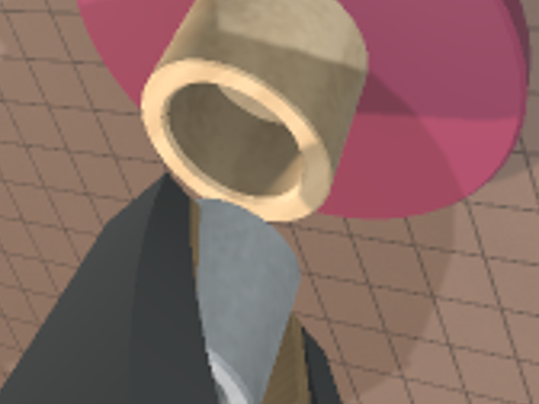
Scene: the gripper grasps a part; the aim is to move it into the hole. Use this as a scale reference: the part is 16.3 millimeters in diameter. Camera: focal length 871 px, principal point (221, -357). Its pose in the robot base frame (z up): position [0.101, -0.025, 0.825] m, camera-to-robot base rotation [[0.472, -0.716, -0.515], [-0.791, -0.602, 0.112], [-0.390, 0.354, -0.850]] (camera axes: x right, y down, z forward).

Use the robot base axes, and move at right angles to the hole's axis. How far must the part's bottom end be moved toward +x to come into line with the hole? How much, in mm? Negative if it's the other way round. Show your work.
Move to the right ≈ -5.5 mm, along [0.28, -0.96, 0.00]
Move away from the viewer ≈ -3.9 mm, along [-0.96, -0.28, 0.00]
x: -5.5 × 0.28 + -3.9 × -0.96 = 2.2 mm
Answer: +2.2
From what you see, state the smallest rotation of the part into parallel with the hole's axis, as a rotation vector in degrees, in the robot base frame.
[0, 0, 0]
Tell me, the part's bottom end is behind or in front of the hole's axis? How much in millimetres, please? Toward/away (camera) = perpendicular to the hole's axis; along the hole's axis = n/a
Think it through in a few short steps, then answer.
Leading end at (236, 249), hole at (231, 144)
Gap along the axis ≈ 8.9 mm
Pushed straight in, it lands at (262, 185)
Its miss has a component of 19.2 px away from the viewer
Scale that way ≈ 4.86 px/mm
Offset = 19.2 / 4.86 = 4.0 mm
Answer: Behind, 4.0 mm
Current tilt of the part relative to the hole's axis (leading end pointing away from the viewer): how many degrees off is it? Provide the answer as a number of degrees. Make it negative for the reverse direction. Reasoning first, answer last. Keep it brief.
If it were straight, the part would be seen about 60° from end-on
It's seen about 60° from end-on
Its back end leans 60 - 60 = 0°
Answer: 0
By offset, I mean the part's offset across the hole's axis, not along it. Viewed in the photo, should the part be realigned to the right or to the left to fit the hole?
Left
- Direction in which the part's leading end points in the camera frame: [0.39, -0.35, 0.85]
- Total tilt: 0°
